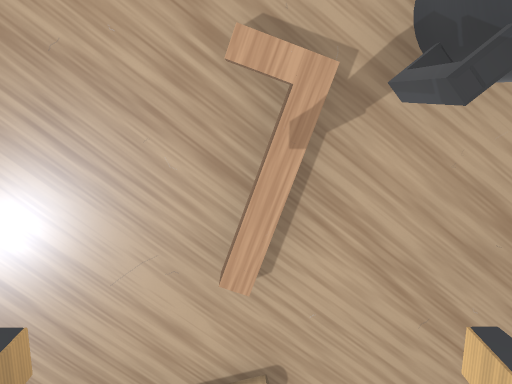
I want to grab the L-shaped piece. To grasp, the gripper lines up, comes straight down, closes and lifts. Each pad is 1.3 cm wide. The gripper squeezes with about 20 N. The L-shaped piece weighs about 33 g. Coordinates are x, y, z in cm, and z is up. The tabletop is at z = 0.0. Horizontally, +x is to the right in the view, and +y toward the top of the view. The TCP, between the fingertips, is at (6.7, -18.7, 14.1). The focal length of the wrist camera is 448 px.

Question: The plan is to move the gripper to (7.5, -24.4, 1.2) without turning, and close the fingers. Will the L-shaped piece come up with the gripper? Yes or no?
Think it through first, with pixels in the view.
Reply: Open fingertips: (168, 313) and (359, 313)
Their height above the table: 1.2 cm
Way in: clear.
Between the pads: nothing. They close 0.7 cm to the side of it.
Answer: No
